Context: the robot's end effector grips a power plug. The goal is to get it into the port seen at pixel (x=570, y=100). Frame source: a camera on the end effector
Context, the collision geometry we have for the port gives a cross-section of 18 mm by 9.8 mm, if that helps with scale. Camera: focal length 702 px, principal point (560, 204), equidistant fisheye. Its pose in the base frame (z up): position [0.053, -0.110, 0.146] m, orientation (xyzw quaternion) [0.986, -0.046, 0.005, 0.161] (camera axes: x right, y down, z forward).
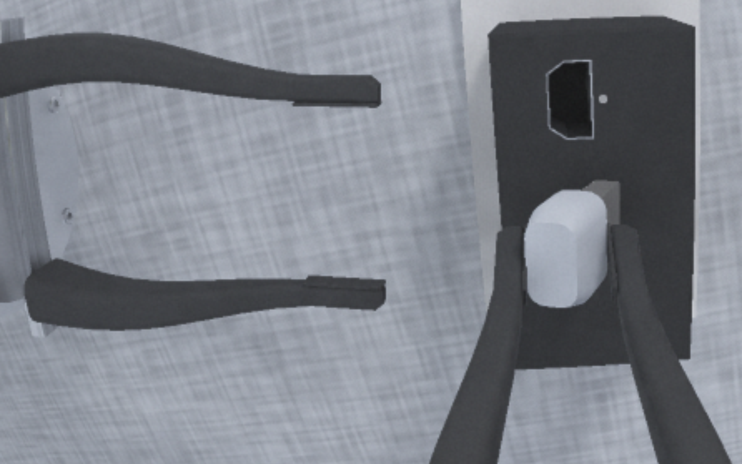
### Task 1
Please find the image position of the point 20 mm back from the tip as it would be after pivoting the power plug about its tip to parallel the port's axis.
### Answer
(607, 248)
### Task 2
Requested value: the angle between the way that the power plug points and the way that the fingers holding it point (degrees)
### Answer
30
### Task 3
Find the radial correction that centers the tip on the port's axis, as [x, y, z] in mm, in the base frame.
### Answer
[-4.7, 27.5, 0.0]
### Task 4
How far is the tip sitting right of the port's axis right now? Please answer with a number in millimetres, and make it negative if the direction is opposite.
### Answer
7.1
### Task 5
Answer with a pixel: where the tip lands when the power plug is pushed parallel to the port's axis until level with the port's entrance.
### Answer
(598, 209)
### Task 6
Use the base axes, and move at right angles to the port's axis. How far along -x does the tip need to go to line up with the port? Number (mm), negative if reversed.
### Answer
4.7
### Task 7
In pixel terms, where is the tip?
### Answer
(600, 216)
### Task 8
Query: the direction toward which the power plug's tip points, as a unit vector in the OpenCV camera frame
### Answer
[0.34, -0.27, 0.90]
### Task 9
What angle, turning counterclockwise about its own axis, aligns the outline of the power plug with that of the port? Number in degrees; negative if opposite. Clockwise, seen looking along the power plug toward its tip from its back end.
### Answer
0
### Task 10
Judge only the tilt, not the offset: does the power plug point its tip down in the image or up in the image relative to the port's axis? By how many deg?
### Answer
2° down
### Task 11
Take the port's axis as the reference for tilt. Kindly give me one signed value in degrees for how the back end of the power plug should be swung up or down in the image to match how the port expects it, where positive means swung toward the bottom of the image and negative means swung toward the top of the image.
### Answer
+2°
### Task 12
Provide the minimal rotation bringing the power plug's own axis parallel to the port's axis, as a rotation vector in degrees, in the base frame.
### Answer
[4, 21, 0]
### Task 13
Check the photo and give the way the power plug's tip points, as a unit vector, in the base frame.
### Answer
[0.36, -0.06, -0.93]
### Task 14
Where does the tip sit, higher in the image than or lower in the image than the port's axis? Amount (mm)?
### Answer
27.0 mm lower
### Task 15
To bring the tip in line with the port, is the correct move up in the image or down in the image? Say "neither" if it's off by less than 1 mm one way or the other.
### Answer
Up
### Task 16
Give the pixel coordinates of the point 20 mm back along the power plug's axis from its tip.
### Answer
(573, 243)
